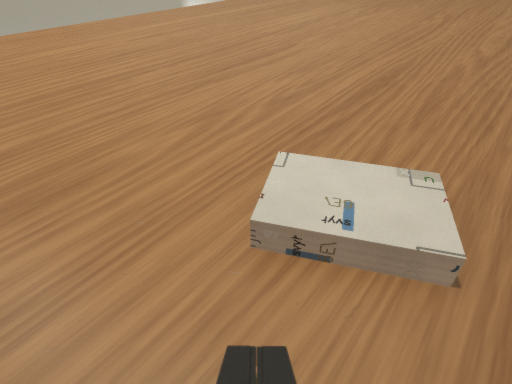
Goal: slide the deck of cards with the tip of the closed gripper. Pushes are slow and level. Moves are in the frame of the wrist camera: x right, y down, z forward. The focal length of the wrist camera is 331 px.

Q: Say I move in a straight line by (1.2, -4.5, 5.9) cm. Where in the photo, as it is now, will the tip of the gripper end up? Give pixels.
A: (281, 212)

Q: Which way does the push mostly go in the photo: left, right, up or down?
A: up

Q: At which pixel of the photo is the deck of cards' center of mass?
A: (350, 208)

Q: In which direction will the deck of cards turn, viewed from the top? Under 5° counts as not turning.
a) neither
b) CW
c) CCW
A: b
